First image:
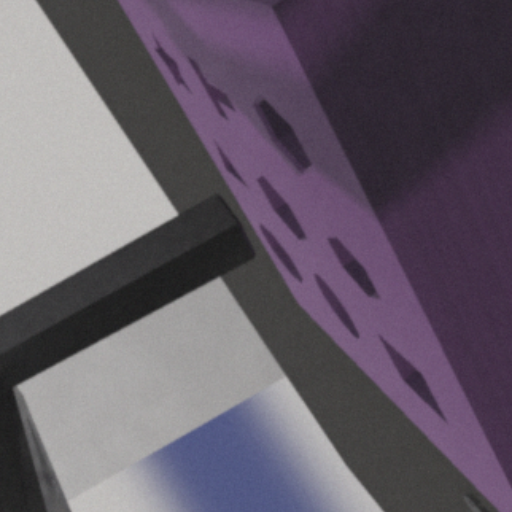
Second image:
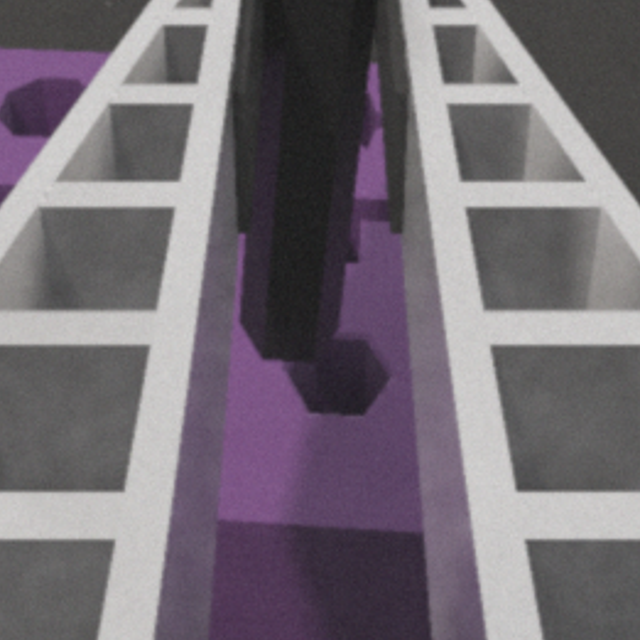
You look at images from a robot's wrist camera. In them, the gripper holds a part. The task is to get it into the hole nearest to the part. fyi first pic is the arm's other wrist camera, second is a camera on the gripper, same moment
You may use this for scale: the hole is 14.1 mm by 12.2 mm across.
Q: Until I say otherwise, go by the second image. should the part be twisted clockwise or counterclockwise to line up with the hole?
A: clockwise
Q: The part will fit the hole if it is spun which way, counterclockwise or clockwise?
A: clockwise
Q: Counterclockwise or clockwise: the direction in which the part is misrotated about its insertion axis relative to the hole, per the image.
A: counterclockwise
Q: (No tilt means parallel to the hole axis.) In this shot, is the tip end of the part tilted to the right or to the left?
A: It's tilted to the left.
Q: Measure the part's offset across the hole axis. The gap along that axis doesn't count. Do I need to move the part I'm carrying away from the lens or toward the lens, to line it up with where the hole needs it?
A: I need to move it away from the lens.
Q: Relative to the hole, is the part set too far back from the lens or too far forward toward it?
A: Too far forward toward the lens, 3.7 mm.
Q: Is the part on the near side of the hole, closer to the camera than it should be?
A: Yes
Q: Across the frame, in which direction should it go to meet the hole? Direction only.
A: right
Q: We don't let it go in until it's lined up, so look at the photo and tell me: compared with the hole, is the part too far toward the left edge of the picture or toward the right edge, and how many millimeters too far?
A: Toward the left edge, 6.5 mm
